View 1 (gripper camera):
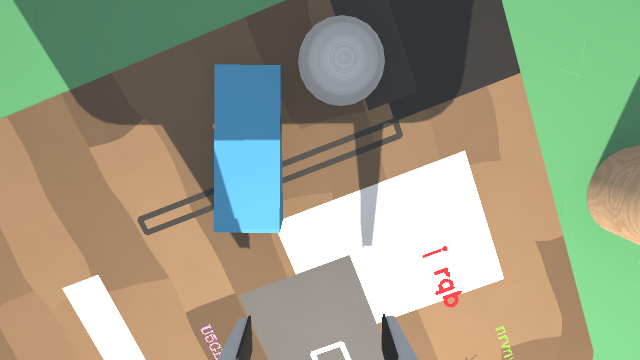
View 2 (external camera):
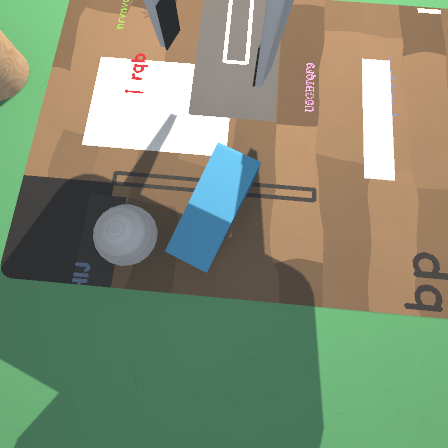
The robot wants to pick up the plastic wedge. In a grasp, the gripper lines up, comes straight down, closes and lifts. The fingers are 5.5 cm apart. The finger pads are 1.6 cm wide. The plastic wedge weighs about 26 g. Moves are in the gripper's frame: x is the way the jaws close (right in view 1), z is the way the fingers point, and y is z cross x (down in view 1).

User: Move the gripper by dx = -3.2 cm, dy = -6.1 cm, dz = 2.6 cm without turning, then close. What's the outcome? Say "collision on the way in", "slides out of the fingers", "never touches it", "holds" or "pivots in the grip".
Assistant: never touches it

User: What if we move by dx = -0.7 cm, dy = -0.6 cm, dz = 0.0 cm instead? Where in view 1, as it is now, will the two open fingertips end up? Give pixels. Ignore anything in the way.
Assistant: (234, 320) and (365, 318)

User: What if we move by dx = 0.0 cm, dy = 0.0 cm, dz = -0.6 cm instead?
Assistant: (249, 341) and (384, 339)

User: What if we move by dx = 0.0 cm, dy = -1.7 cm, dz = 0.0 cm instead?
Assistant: (250, 296) and (382, 294)

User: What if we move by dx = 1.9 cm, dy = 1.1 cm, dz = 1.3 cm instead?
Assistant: (299, 336) and (417, 334)
